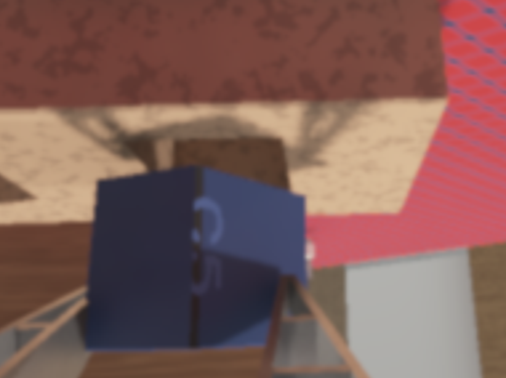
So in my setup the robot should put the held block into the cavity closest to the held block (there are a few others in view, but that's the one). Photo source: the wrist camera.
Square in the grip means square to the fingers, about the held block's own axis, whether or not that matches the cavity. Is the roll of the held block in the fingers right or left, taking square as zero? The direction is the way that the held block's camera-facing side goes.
left
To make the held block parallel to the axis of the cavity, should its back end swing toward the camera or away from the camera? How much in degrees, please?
3 degrees toward
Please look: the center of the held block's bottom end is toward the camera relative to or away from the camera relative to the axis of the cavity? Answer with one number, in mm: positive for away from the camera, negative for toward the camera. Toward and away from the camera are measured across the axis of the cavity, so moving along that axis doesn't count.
-10.1
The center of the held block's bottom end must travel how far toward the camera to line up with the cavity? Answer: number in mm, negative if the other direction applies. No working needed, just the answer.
-10.1
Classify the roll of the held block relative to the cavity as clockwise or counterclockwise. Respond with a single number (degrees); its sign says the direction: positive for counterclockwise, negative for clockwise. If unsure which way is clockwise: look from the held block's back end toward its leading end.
28
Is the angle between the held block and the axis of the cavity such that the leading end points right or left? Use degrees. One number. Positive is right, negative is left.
0
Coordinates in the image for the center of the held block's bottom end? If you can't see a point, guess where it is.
[208, 187]
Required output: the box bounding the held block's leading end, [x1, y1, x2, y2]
[96, 164, 305, 205]
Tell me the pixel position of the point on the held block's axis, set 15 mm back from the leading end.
[206, 271]
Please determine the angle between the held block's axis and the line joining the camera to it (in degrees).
80
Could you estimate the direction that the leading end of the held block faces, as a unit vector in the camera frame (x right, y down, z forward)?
[-0.03, -0.93, 0.38]
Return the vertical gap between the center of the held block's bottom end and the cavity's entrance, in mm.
6.0
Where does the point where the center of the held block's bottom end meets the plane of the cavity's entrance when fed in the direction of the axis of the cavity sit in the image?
[210, 156]
